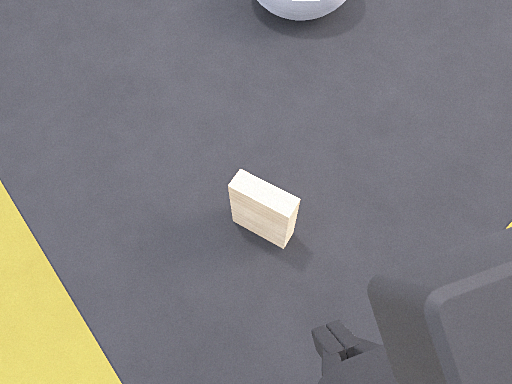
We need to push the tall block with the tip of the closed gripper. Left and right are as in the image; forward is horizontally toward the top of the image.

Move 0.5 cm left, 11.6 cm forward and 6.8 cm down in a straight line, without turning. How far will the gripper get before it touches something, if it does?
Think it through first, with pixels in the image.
Path of the gripper's tip: (327, 334) to (297, 212)
Height above the table: 9.1 cm to 2.3 cm
After 10.8 cm, a finger hits the tall block at (290, 225).
Answer: About 10.8 cm
